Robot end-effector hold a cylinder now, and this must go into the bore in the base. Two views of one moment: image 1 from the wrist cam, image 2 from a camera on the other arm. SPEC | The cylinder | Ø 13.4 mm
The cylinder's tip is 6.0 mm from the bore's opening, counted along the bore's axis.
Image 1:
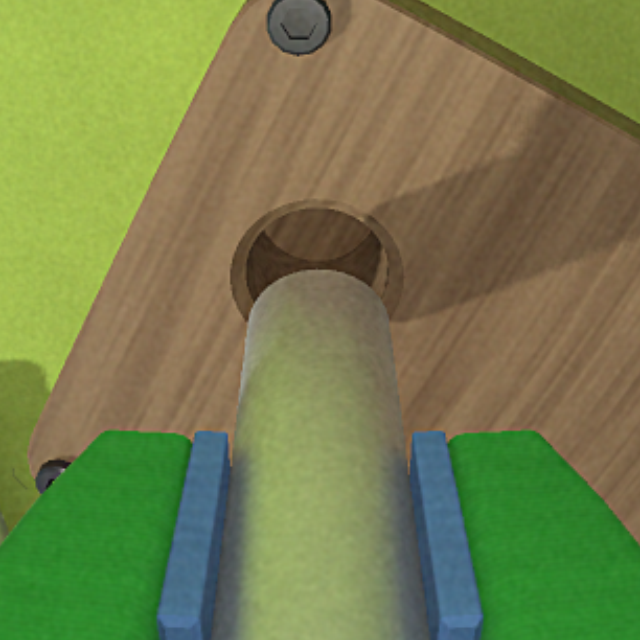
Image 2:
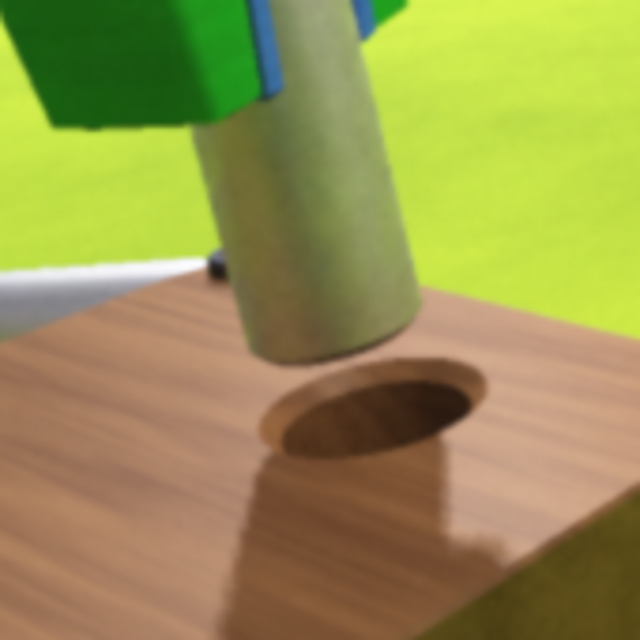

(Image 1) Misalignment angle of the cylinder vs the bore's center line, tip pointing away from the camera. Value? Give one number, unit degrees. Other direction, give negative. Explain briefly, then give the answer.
Tip at (318, 324)
30 mm back along its center line: (319, 559)
If it were straight, that would be at (318, 537)
The difference has a component of 23.0 px farther from the camera
At about 10.49 px/mm, that's 23.0 / 10.49 = 2.2 mm
Its rear end leans asin(2.2 / 30) = 4° that way, so its tip points closer to the camera
=> -4

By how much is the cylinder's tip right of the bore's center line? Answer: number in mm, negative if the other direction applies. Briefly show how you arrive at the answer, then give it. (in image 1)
Tip at (318, 324), bore at (317, 280)
Gap along the axis ≈ 6.0 mm
Pushed straight in, it lands at (318, 296)
Its miss has a component of 1.8 px right
Scale that way ≈ 9.89 px/mm
Offset = 1.8 / 9.89 = 0.2 mm
=> +0.2

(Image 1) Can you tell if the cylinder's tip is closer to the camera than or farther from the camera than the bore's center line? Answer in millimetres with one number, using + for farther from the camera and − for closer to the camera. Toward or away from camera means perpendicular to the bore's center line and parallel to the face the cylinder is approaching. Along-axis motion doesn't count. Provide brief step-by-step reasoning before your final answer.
Image 1: tip at (318, 324), bore at (317, 280)
Image 2: tip at (339, 334), bore at (374, 404)
Let g be the gap along the axis, d the offset away from image 1's camera, and s the offset to the right in image 1
s ≈ 0.2 mm
In image 1 it looks 4.3 mm out along the axis: 0.44 g + 0.9 d = 4.3
In image 2 it looks 5.8 mm out along the axis: 0.92 g + 0.19 d - 0.35 s = 5.8
Solving: g = 6.0 mm, d = 1.8 mm
=> +1.8

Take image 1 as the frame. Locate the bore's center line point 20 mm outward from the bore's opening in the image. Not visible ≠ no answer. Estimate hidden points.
(316, 387)

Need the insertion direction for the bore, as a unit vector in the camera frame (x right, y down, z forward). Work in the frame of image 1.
[0.00, -0.25, 0.97]

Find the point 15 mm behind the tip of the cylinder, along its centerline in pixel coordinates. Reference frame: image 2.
(293, 151)

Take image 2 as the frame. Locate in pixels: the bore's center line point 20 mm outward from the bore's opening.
(332, 161)

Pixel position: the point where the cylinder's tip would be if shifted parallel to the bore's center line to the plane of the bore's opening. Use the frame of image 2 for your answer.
(352, 406)

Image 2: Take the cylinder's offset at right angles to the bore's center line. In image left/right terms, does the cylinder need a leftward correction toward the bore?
No

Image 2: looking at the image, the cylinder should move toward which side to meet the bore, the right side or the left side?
the right side

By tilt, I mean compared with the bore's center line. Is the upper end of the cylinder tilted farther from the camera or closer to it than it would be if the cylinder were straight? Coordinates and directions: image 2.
farther

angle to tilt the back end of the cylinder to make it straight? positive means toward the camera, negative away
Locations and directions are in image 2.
+2°
